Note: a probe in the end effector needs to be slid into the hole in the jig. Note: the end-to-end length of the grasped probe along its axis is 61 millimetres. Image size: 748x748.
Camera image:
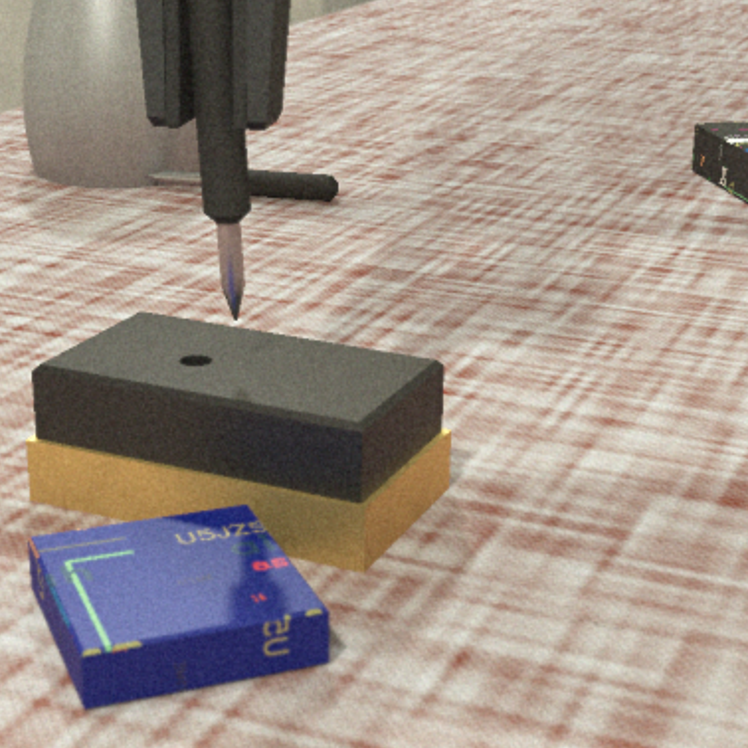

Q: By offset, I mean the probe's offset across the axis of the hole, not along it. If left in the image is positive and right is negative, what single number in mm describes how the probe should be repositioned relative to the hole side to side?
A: +7.3 mm
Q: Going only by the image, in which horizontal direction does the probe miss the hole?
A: Rightward
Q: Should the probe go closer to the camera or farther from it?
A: Farther
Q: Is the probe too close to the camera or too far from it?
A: Too close
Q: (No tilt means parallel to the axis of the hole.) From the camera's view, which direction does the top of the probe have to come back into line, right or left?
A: Right
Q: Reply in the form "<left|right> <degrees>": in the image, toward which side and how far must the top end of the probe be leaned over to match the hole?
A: right 3
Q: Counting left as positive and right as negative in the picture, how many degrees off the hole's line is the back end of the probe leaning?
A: 3°
